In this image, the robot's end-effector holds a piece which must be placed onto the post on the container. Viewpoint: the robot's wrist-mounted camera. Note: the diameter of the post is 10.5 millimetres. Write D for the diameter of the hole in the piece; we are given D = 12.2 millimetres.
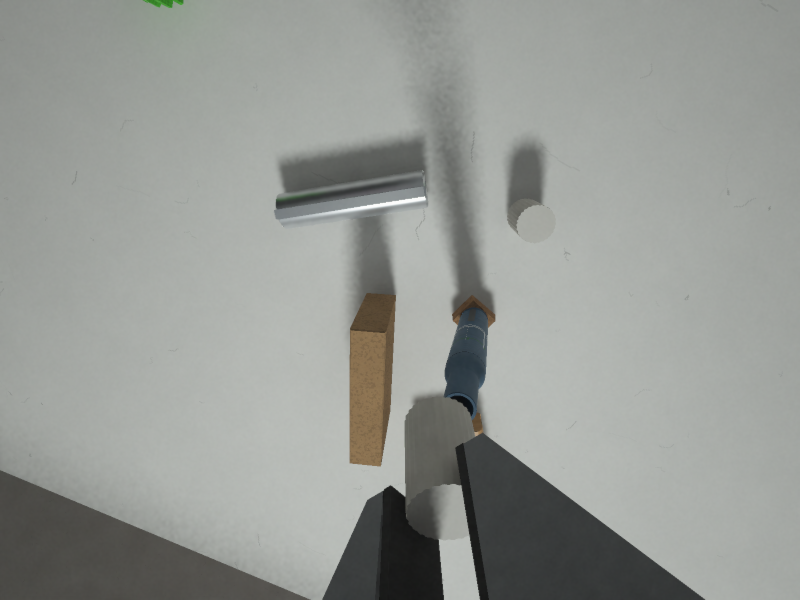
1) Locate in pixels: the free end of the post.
[458, 408]

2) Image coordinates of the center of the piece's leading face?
[437, 422]

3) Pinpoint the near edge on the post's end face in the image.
[462, 393]

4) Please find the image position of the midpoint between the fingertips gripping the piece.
[445, 485]

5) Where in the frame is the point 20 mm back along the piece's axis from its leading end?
[446, 493]

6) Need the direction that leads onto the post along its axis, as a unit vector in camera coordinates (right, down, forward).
[0.23, -0.23, 0.95]

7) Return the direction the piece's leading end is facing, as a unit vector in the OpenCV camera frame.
[0.00, -0.44, 0.90]

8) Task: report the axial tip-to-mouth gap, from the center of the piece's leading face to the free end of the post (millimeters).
18.4 mm

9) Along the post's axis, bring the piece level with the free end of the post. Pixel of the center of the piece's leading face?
[446, 389]

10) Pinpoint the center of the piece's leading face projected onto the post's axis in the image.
[452, 444]

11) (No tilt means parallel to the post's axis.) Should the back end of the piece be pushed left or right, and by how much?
Left, 15°

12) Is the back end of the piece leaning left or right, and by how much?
Right, 15°

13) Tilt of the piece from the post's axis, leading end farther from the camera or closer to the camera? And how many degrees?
Closer, 11°

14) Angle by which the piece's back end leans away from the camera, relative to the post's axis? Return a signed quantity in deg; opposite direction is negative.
11

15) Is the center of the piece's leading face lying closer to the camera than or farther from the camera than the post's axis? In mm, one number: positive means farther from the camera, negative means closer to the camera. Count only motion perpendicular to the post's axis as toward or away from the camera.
-5.0

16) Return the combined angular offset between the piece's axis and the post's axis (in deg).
18°
